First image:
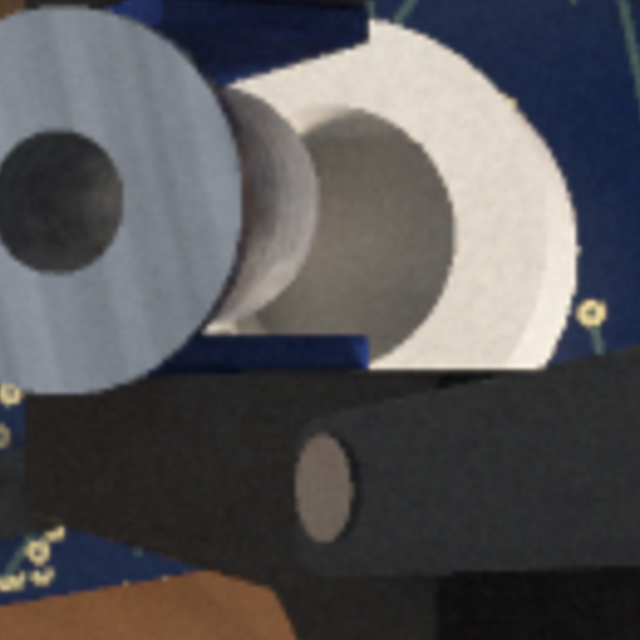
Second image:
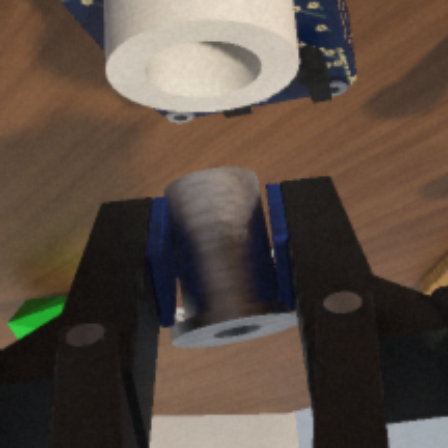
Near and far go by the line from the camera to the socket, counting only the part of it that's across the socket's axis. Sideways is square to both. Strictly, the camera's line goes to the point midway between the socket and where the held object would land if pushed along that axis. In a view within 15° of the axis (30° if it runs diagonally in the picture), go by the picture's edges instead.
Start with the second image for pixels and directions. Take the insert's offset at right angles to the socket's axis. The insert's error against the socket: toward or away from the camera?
Away
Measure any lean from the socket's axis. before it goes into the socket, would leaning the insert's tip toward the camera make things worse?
yes
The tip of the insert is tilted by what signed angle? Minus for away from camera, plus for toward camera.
+2°
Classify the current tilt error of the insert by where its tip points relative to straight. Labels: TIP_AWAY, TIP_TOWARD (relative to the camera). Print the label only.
TIP_TOWARD
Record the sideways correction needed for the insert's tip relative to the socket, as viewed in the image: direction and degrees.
Right, 6°
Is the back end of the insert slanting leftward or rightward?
It slants rightward.
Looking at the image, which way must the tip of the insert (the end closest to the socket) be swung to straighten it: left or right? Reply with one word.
right
